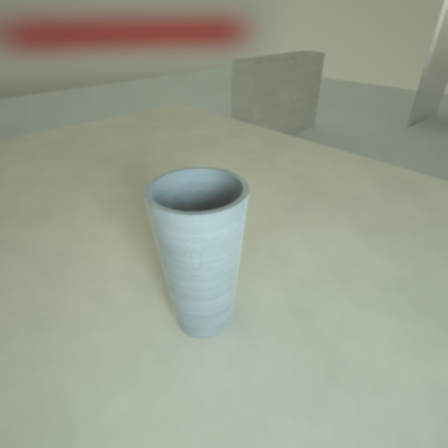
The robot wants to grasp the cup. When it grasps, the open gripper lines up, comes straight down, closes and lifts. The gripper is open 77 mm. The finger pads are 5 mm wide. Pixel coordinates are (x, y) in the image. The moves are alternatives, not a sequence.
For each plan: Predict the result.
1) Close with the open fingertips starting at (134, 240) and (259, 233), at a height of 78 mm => It's held firmly, and lifts cleanly.
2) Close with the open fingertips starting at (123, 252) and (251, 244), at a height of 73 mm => It's held firmly, and lifts cleanly.
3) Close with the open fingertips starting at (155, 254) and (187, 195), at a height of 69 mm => A finger hits the cup on the way in.
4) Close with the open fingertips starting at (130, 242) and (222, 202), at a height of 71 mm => It slips out of the fingers as they lift.
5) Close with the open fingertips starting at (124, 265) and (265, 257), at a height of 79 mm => It slips out as the fingers close.
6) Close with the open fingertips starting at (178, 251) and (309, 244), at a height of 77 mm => A finger hits the cup on the way in.
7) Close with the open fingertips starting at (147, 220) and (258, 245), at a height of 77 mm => It's held firmly, and lifts cleanly.
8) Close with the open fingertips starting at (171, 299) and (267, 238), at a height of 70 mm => It slips out of the fingers as they lift.
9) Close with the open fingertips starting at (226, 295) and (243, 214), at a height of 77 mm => A finger catches its edge, and pushes it aside.
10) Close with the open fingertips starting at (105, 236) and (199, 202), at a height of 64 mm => The fingers miss it, and close on air.
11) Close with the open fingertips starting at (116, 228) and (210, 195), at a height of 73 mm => The fingers miss it, and close on air.
